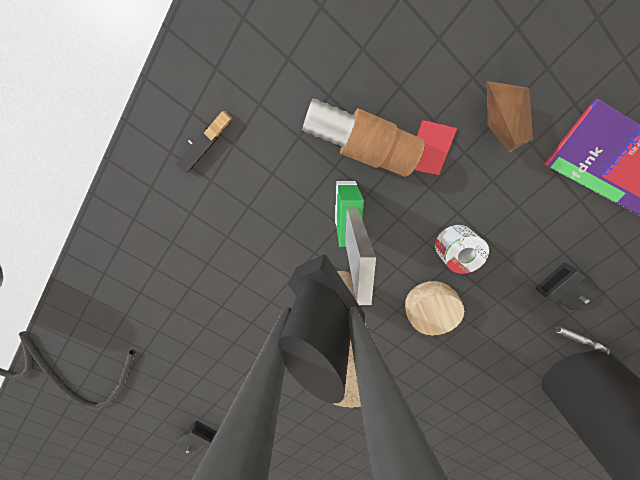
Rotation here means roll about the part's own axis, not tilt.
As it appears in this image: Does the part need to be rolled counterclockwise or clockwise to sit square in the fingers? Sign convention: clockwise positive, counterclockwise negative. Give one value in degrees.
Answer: 32

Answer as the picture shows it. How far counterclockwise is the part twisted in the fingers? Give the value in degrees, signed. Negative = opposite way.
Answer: 32
